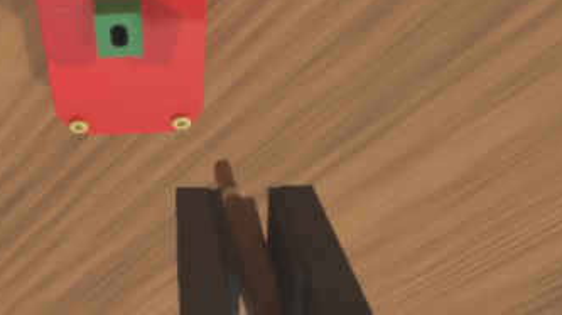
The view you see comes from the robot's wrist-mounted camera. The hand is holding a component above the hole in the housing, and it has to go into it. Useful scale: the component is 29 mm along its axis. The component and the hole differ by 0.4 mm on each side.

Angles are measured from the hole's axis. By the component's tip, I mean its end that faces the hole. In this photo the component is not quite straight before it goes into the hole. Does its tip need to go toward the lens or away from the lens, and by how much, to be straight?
Away from the lens, 5.9°
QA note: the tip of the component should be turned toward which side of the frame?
Right
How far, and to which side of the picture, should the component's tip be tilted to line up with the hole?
9.0° to the right
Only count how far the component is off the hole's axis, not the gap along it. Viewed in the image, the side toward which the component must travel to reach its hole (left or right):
Left
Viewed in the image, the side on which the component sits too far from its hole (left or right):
Right
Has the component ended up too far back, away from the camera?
Yes
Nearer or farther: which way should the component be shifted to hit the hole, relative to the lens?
Nearer
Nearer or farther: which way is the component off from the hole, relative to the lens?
Farther
